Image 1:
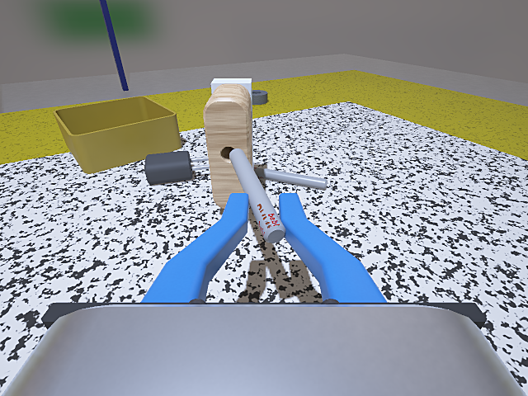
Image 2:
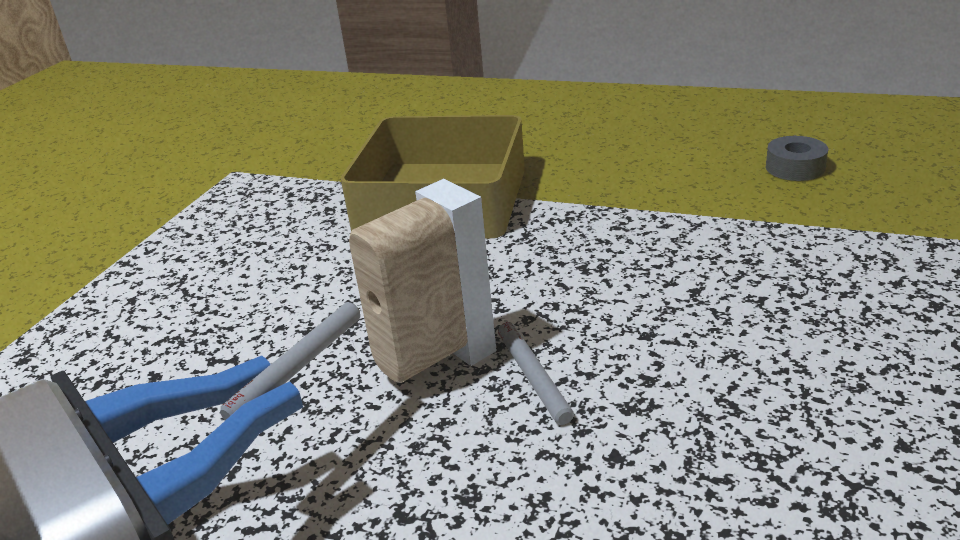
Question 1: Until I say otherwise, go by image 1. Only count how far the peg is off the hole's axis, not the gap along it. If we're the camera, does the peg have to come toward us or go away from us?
away from us
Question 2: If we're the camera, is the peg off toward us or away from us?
toward us
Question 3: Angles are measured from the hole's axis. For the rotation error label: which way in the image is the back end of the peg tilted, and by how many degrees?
Right, 17°
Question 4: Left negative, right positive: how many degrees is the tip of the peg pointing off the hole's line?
-17°
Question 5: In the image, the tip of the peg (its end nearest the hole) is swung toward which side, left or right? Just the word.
left
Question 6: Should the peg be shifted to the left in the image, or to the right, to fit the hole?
It should be shifted to the left.
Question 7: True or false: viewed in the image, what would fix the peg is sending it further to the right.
False
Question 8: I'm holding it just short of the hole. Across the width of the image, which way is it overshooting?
To the right.
